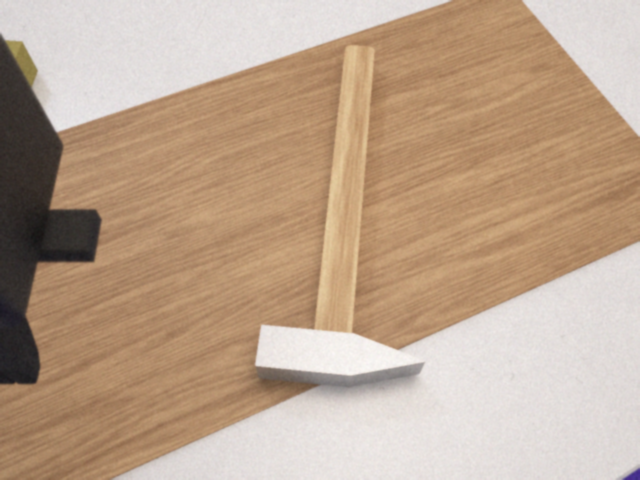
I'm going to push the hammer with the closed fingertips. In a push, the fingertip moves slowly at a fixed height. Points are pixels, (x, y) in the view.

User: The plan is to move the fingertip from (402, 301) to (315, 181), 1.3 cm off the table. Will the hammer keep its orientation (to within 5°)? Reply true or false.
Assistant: false
